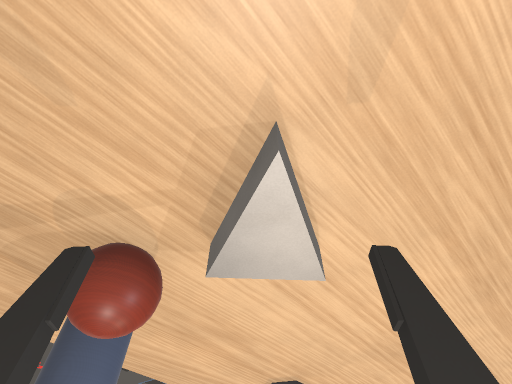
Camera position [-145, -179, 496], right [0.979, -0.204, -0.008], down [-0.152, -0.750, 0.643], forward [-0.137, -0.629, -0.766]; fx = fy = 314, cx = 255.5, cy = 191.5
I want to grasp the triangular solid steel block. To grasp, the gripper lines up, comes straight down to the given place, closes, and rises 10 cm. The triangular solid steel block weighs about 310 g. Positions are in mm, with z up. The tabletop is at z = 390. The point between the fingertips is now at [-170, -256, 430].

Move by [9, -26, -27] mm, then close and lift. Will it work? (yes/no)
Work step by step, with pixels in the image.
Open fingertips: [168, 236] and [372, 235]
Their height above the table: 13 mm
Way in: clear.
The fingers overlap it by 7 mm from their tips.
Width at the pads: 40 mm
Once gripped, the pads press on it about 20° from head-on.
Weight: about 310 g
Center of mass: [268, 228], 2 mm horizontally from the middle of where it's gripped
The pads can hold that.
Answer: yes

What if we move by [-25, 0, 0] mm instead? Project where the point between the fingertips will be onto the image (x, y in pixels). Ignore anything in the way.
[158, 259]

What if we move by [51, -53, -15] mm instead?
[373, 285]
